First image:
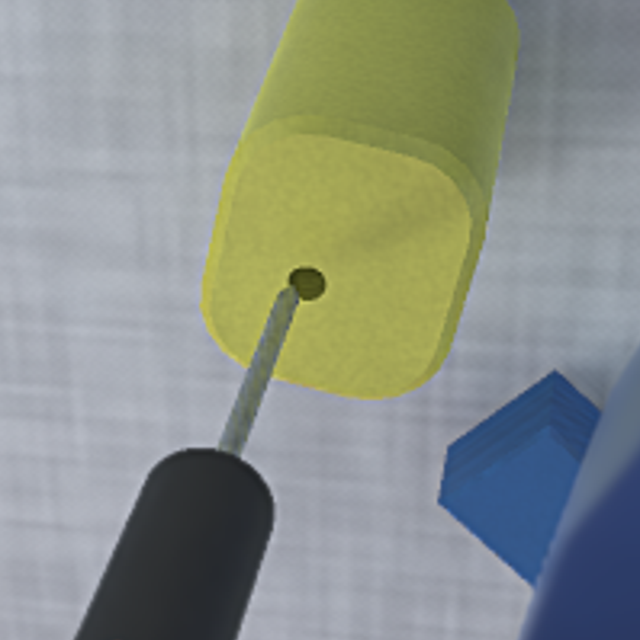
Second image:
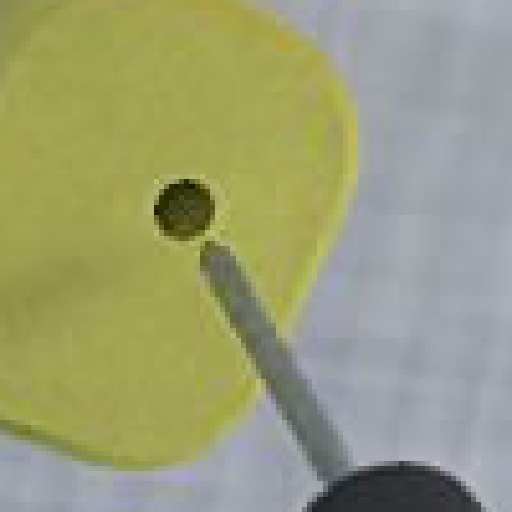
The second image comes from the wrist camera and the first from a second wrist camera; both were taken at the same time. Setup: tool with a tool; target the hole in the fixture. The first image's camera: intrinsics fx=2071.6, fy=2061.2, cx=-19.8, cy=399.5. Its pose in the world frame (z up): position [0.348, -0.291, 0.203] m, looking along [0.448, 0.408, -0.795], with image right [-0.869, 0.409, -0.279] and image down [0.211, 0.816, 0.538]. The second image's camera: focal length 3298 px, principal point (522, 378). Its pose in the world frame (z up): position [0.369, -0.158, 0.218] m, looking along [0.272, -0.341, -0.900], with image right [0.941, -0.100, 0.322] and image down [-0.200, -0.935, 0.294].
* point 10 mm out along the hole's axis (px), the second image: (227, 256)
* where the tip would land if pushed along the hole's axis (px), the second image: (195, 231)
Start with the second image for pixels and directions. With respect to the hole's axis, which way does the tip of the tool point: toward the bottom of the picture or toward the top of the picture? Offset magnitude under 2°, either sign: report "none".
up
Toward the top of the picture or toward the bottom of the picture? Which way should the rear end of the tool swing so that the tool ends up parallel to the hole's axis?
up
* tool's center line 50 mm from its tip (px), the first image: (181, 574)
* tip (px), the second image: (205, 242)
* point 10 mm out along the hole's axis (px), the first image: (289, 340)
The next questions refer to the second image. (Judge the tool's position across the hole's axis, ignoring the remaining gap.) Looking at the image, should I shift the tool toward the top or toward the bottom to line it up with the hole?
Shift it toward the top of the image.
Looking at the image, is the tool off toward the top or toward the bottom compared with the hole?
It's off toward the bottom of the image.
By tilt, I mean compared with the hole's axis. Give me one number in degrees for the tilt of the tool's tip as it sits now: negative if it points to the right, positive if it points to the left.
-2°
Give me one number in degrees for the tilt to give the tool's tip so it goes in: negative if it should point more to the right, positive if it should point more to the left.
+2°
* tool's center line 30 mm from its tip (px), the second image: (333, 464)
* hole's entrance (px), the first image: (306, 283)
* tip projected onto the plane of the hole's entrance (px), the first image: (297, 272)
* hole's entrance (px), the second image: (184, 210)
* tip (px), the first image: (292, 286)
